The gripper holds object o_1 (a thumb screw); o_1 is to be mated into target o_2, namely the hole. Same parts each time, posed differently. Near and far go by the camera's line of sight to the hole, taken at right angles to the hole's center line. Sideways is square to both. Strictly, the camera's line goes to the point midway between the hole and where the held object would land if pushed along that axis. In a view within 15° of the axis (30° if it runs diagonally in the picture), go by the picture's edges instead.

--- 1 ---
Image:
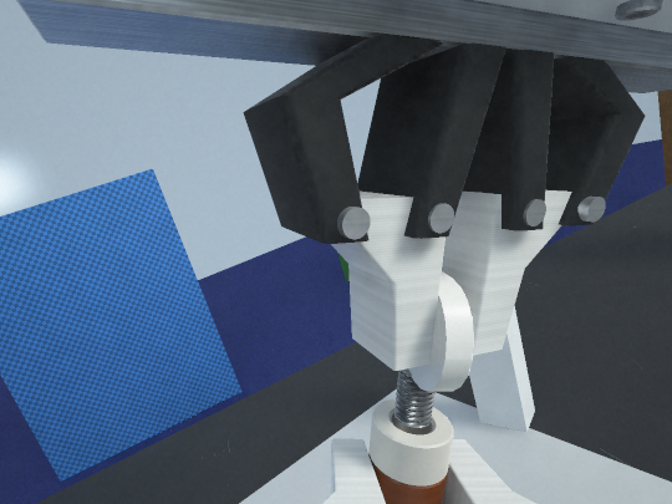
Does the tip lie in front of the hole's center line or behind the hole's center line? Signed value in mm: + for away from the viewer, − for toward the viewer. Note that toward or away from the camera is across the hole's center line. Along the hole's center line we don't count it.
0.0

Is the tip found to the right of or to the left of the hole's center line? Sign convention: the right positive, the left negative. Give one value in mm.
0.0

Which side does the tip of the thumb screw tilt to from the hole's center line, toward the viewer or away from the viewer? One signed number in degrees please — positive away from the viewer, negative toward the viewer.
0

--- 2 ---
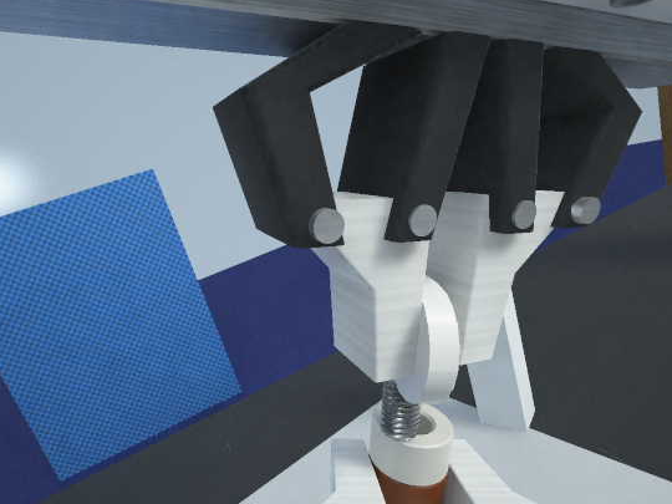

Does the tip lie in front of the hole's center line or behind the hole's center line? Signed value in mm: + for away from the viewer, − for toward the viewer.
-5.6

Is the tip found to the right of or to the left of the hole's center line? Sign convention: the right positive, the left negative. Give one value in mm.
-2.5

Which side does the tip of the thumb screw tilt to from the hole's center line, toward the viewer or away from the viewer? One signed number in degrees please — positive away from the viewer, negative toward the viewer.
0

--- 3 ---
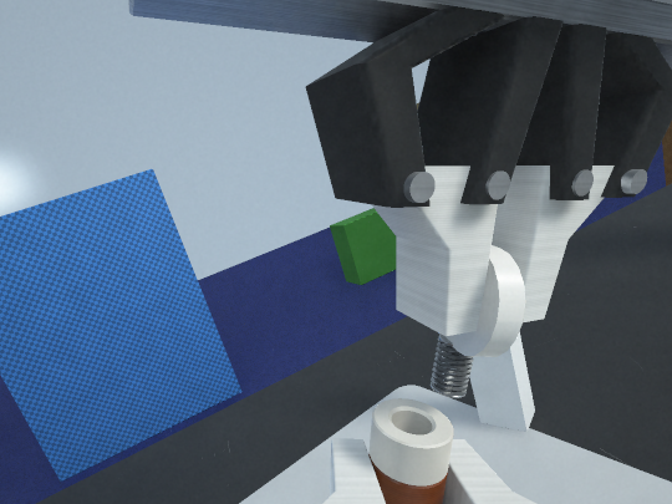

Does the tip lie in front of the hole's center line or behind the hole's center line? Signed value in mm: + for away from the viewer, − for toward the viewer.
+7.8

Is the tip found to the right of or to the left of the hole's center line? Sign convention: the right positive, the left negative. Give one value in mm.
+6.5

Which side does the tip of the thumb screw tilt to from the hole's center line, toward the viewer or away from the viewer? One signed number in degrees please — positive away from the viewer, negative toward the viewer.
-2

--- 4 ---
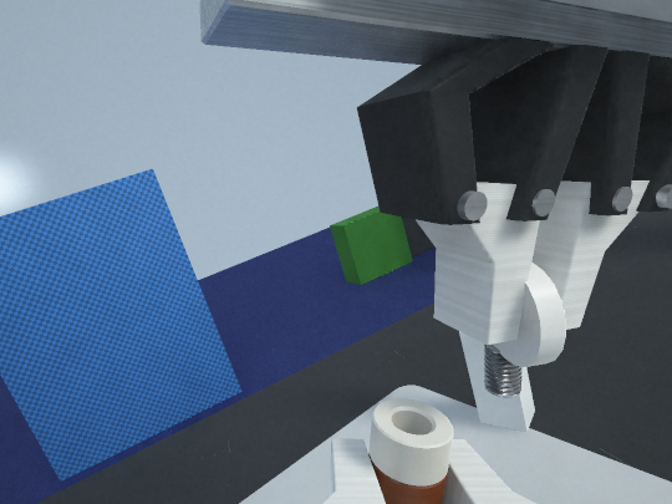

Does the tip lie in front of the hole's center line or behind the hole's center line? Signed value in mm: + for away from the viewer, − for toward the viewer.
+20.1

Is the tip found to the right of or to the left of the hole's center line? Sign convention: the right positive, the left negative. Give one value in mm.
+17.5

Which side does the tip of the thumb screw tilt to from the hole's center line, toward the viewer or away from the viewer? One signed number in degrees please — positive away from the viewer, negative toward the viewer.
+9

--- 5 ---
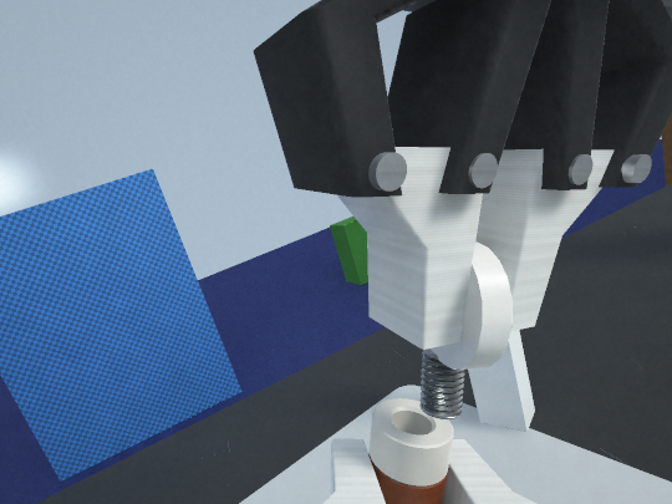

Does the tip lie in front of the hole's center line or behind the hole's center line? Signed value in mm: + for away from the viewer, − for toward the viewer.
-5.3

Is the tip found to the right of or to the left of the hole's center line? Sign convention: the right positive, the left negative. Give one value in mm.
+5.2

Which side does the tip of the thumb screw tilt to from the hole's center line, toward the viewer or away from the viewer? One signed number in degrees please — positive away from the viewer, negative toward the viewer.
-4

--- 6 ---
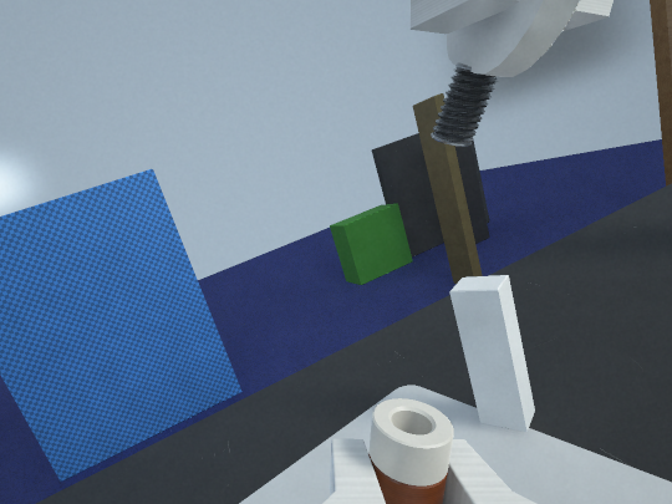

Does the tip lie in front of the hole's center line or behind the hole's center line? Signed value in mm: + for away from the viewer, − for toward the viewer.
+6.6

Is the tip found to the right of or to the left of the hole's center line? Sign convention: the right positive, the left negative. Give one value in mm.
+0.8

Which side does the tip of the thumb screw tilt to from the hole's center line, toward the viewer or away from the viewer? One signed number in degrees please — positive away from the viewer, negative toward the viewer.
+16

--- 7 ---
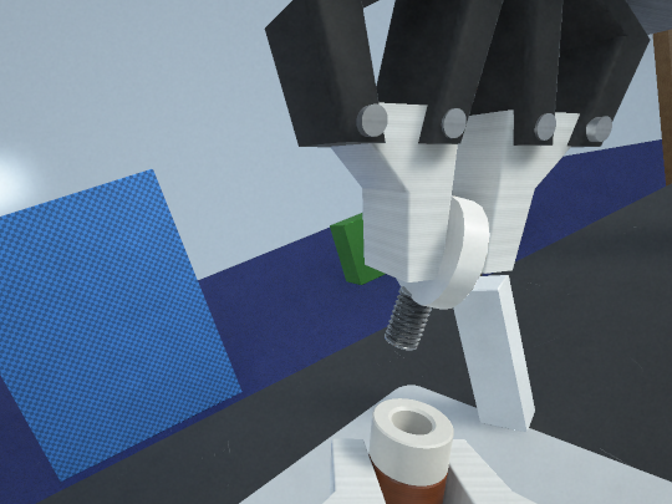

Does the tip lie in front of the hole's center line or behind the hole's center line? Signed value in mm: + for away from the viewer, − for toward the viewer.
+7.0

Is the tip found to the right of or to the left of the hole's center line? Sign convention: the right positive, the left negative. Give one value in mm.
-4.4

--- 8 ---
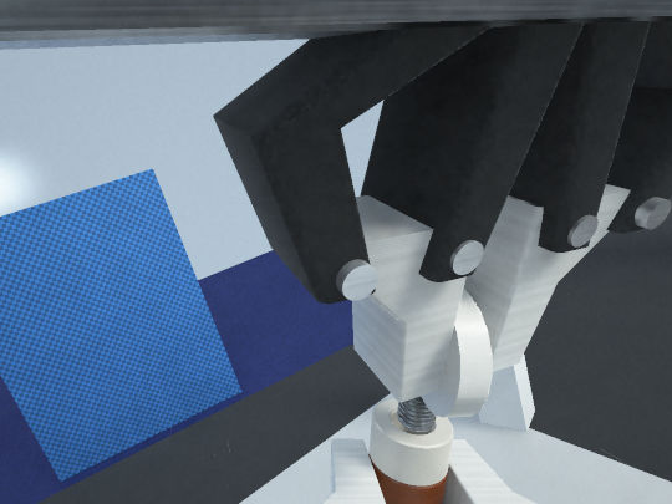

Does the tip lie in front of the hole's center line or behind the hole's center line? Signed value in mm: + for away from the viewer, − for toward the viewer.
-2.7

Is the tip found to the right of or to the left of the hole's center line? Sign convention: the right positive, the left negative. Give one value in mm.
+0.6

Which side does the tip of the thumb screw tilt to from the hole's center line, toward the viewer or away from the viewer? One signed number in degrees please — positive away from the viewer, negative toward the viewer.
+13
